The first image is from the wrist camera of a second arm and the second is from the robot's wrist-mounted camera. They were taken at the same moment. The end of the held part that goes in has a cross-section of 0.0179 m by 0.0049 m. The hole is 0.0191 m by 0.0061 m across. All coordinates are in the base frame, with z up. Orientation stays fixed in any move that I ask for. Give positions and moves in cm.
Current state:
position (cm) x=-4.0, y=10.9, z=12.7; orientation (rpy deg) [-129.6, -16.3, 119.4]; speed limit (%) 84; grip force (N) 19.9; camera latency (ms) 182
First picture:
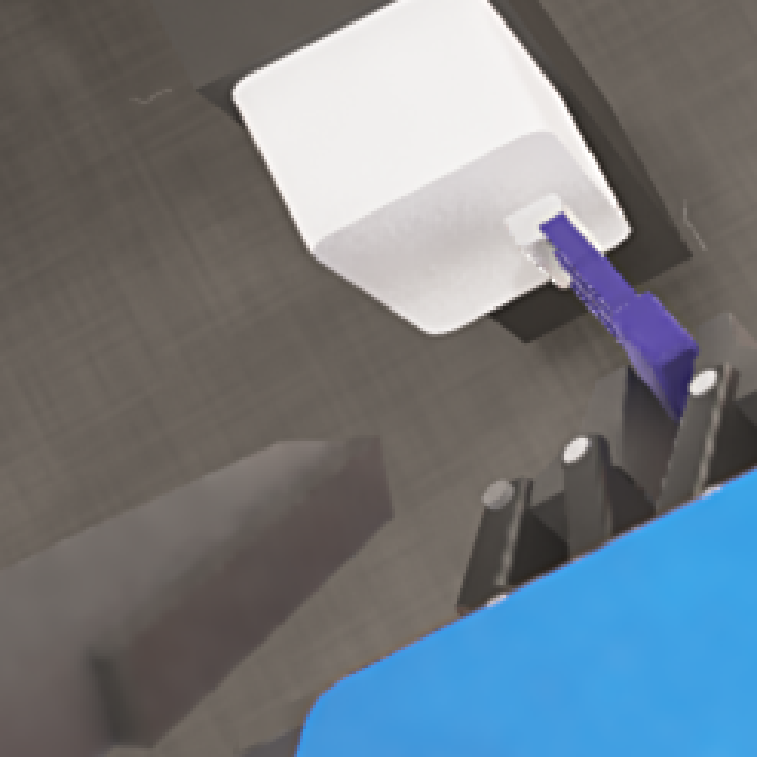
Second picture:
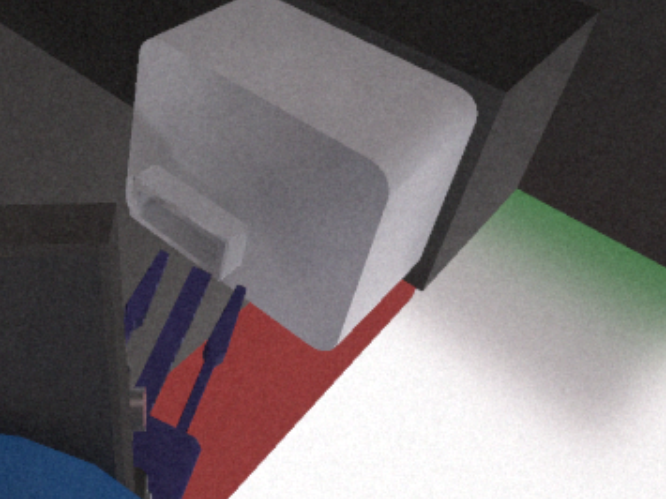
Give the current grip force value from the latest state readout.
19.9 N
